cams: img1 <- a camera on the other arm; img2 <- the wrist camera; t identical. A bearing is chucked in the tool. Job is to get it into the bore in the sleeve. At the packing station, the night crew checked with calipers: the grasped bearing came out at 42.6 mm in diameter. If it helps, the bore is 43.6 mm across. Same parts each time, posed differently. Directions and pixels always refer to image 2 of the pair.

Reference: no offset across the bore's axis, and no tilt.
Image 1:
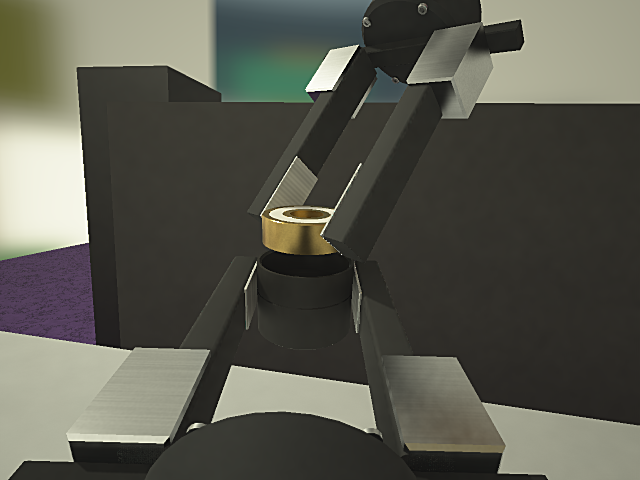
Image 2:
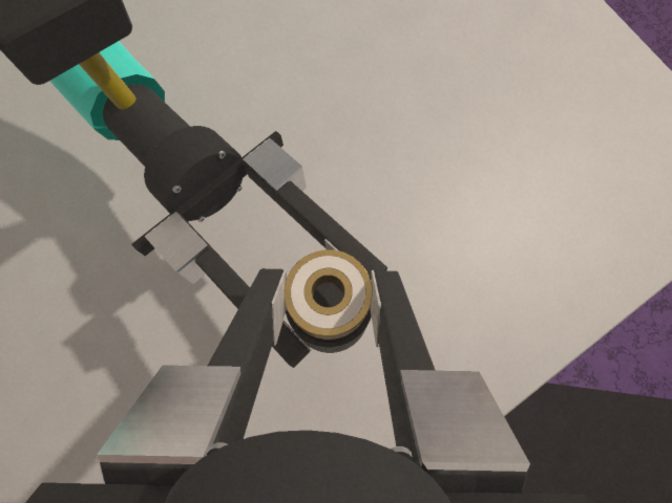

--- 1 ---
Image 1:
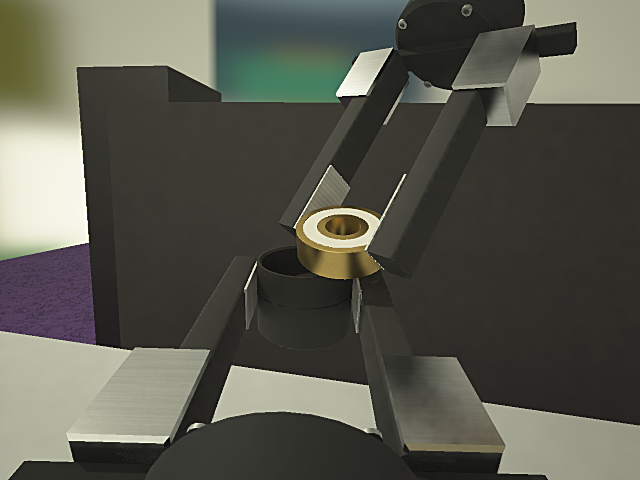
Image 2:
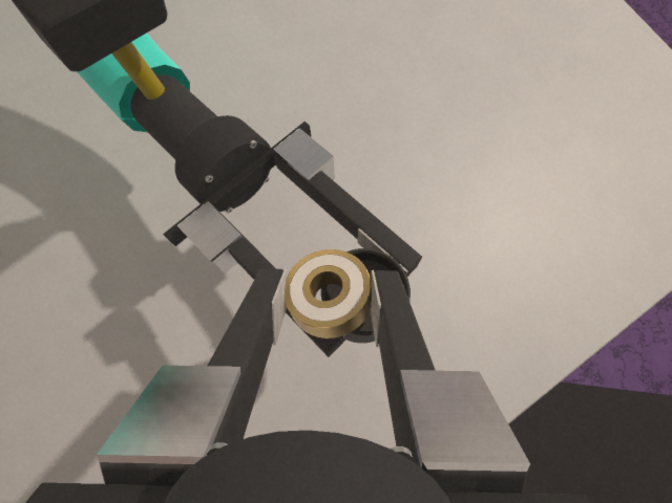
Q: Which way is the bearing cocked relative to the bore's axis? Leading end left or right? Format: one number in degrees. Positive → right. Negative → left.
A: 8.3
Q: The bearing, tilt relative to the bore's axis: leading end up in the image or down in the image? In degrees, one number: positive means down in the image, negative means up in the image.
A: 13.1
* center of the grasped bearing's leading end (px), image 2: (330, 298)
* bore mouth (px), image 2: (365, 290)

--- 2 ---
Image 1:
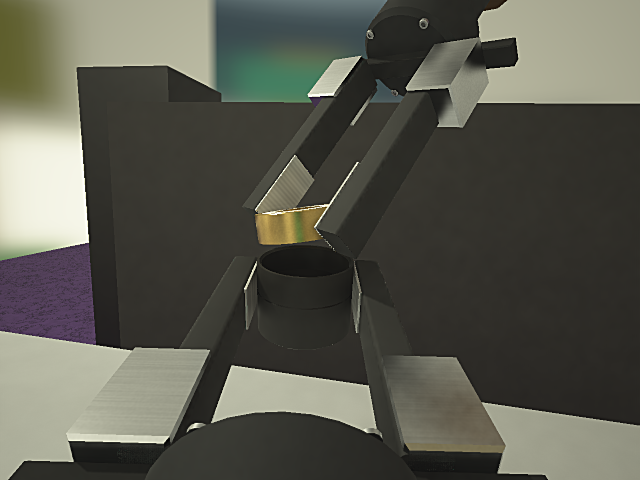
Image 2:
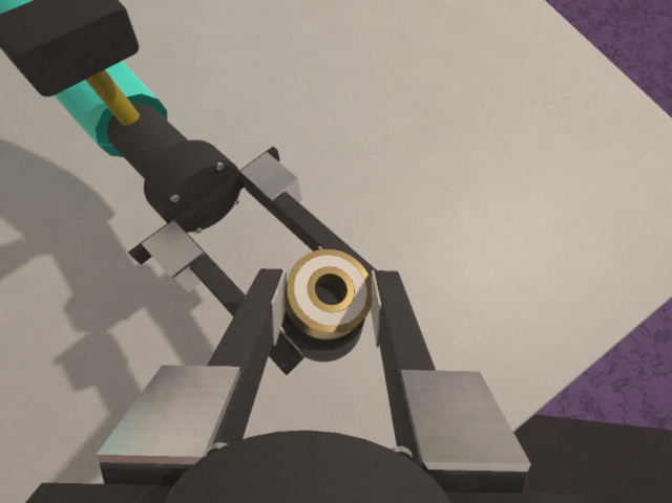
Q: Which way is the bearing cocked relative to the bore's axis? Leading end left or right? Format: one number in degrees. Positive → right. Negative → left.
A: -12.7
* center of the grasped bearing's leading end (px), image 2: (325, 297)
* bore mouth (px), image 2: (322, 305)

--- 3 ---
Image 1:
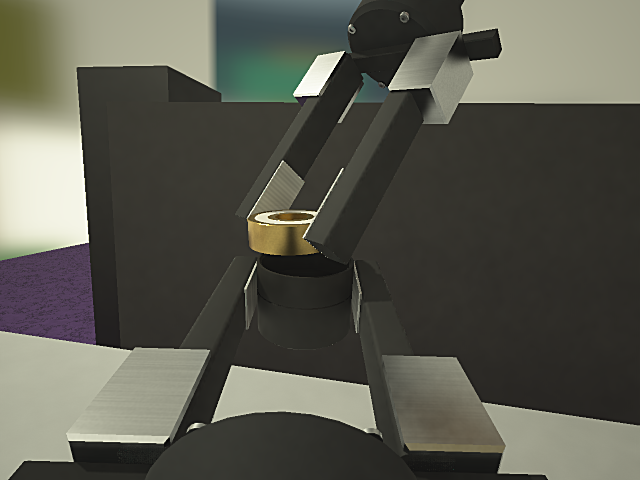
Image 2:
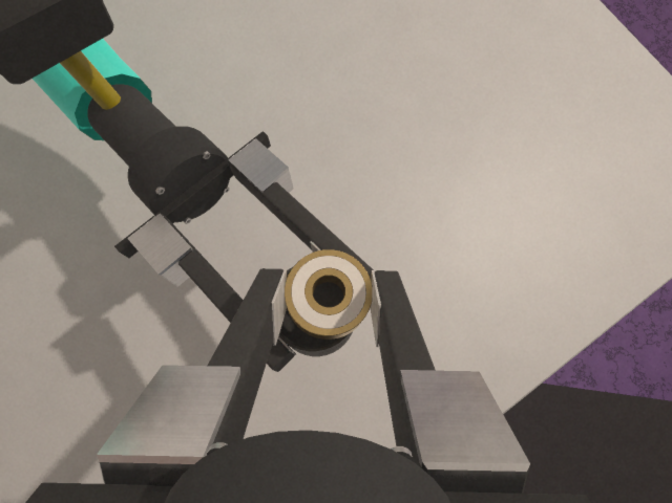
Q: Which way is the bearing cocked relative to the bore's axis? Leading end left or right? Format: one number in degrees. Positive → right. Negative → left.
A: -2.9
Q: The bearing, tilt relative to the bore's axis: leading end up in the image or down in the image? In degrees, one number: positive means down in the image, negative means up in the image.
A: 0.0
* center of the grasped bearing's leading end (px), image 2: (328, 297)
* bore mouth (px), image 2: (313, 304)

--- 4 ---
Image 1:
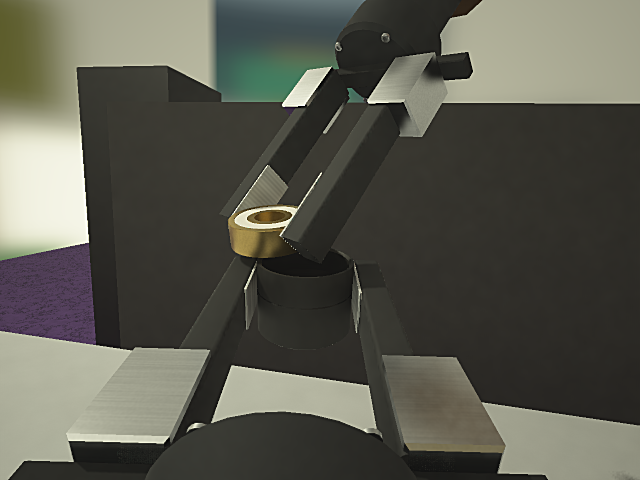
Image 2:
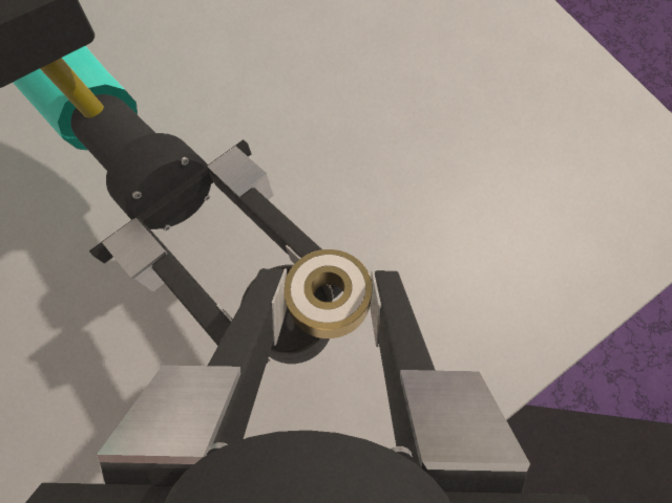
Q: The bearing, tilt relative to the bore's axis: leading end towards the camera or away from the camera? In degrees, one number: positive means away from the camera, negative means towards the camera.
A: -6.9
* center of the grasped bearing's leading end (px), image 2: (329, 298)
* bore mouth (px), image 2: (286, 307)
